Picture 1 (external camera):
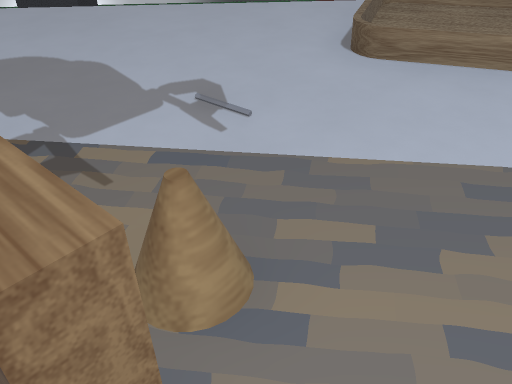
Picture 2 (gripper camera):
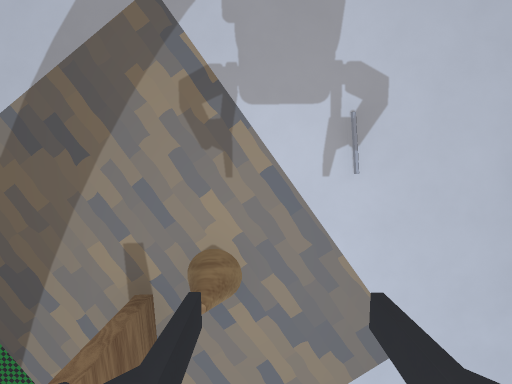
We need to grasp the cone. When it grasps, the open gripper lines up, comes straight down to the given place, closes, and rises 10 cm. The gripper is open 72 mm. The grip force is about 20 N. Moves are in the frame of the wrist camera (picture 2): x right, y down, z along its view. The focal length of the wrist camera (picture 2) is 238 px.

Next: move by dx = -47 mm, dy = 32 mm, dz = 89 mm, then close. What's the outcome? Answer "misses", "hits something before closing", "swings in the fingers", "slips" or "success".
success

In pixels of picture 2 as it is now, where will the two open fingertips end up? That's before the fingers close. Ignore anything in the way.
(168, 295) and (257, 295)
